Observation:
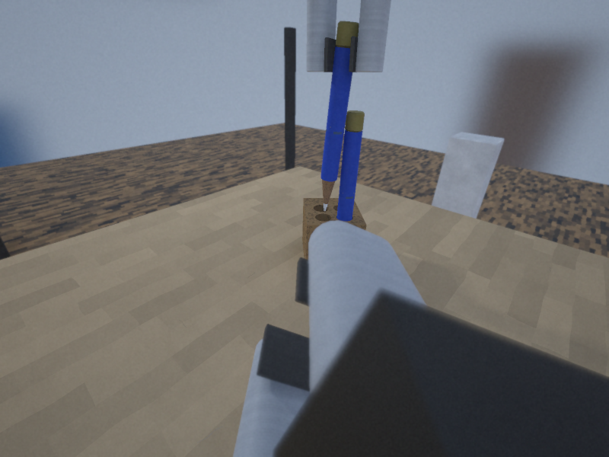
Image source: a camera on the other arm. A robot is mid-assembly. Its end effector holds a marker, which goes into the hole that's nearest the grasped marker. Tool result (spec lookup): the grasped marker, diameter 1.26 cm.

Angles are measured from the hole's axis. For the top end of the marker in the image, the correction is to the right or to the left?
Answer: left

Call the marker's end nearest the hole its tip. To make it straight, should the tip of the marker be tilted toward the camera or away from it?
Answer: The tip should be tilted 4° toward the camera.
